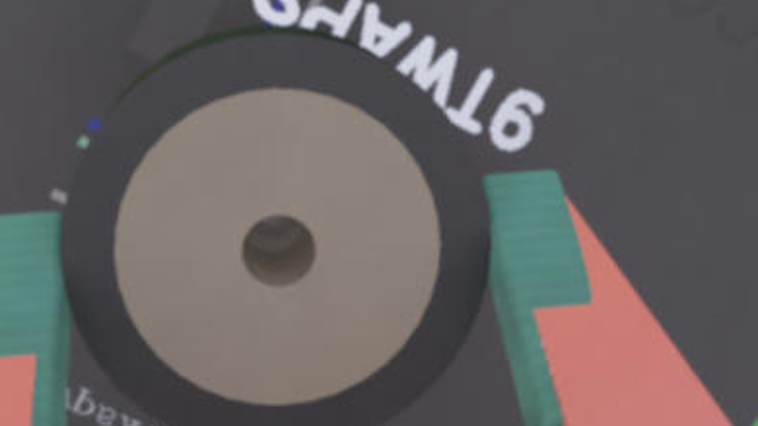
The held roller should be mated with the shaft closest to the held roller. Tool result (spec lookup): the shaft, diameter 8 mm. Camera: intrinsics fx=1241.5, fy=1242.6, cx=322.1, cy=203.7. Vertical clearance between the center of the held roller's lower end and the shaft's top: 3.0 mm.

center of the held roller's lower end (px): (272, 219)
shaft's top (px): (272, 219)
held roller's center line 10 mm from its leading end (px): (276, 238)
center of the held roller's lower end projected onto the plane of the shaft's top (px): (272, 214)
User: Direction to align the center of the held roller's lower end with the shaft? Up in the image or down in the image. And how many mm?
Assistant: 1 mm down
